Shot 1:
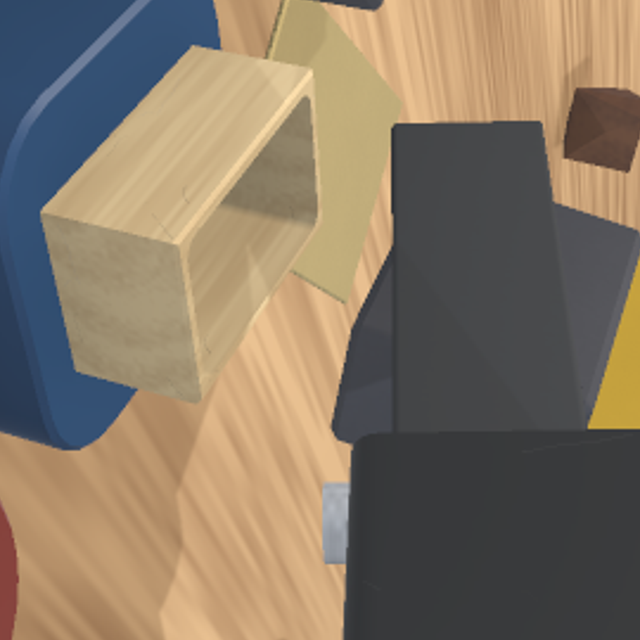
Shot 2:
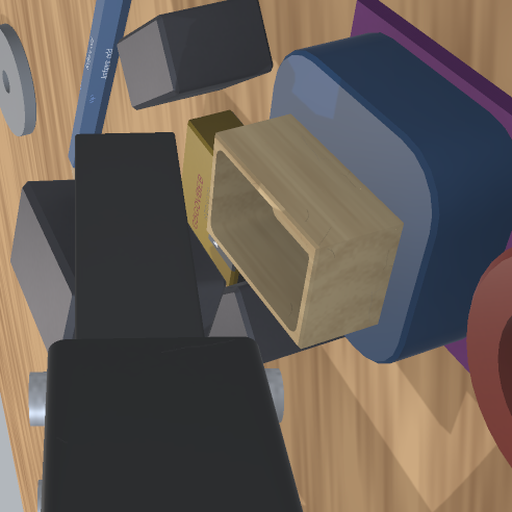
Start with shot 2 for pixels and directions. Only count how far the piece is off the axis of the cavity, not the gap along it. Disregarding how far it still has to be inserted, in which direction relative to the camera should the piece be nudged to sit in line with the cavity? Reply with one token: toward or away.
away

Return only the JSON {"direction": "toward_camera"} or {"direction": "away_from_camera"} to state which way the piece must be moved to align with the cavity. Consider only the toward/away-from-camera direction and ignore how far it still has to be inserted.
{"direction": "away_from_camera"}

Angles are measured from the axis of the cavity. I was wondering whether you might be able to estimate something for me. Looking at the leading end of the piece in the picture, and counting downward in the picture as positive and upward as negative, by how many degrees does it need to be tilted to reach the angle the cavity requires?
-10.9°

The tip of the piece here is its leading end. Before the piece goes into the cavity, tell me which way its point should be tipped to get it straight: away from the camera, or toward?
Toward

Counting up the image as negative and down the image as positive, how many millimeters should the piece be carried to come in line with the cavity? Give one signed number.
-1 mm
